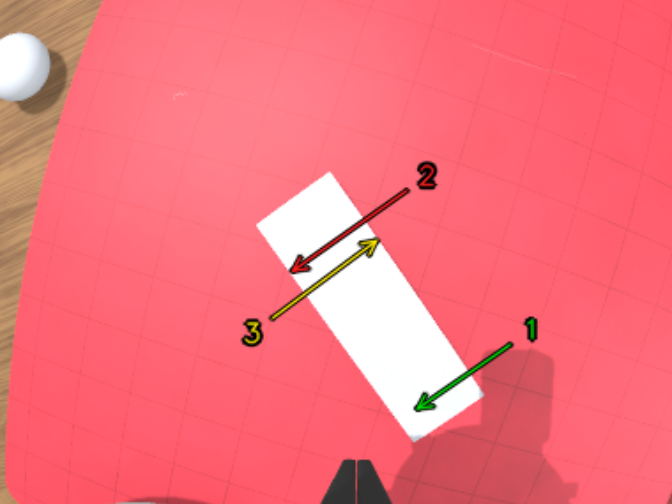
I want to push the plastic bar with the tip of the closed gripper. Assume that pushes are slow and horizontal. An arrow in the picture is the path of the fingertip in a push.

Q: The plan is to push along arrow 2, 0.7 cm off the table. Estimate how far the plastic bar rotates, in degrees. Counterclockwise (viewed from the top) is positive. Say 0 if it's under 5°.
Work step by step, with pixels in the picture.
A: The push goes from (407, 190) to (292, 270).
In the picture, it goes mostly left.
The center of mass is at (373, 310).
The push's line passes above the center of mass.
Pushing left, above the center of mass, turns it counterclockwise.
Answer: 34
